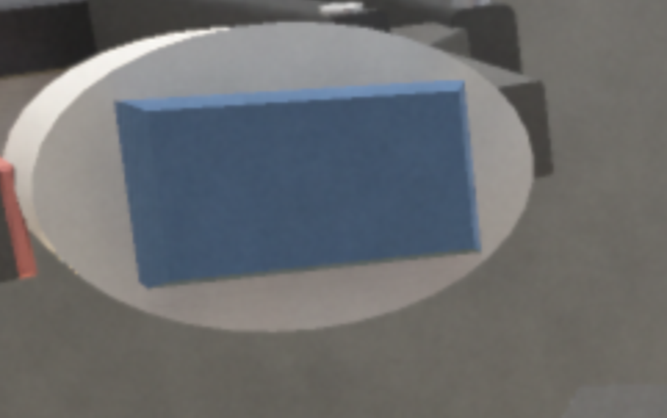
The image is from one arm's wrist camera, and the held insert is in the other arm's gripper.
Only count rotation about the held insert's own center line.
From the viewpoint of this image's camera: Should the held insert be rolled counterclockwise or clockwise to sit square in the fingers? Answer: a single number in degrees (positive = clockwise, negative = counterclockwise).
-5
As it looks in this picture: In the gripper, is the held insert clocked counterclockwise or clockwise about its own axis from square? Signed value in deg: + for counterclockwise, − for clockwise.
-5
